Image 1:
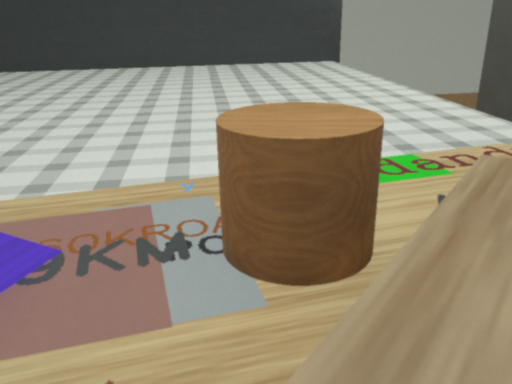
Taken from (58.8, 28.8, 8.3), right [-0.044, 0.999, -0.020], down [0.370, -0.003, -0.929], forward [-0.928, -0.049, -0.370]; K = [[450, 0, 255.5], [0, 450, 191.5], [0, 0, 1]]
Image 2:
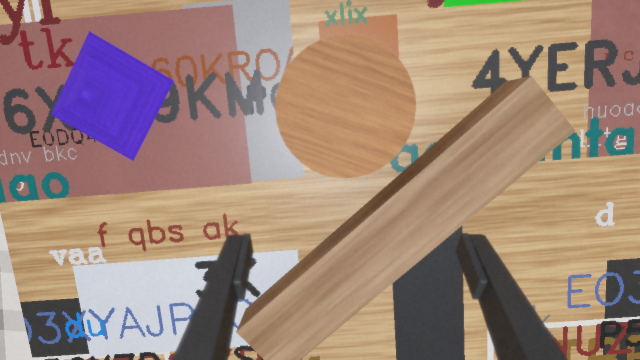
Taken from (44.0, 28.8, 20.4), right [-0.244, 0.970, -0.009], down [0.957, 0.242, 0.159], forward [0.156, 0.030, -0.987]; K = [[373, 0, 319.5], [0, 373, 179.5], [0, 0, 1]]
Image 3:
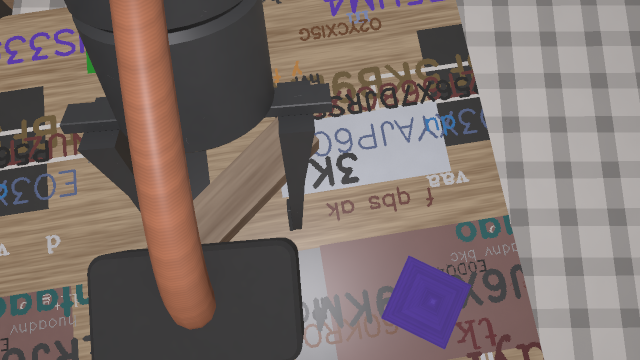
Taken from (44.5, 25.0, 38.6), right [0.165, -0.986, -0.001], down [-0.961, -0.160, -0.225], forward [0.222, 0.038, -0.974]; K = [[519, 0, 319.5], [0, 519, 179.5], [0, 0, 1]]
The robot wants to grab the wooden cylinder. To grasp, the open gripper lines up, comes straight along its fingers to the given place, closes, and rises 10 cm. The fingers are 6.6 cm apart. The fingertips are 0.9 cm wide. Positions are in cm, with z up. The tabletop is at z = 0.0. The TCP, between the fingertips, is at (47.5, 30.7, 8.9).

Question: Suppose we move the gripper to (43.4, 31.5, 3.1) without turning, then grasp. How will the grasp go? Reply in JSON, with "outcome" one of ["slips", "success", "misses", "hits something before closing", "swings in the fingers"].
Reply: {"outcome": "hits something before closing"}

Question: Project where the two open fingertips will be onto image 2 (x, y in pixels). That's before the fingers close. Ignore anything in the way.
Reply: (312, 122) and (457, 121)

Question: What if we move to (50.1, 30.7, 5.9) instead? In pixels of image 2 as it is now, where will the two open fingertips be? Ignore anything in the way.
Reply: (251, 278) and (413, 278)

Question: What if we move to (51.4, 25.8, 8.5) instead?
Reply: (90, 308) and (282, 308)

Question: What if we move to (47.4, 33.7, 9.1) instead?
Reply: (344, 264) and (554, 263)
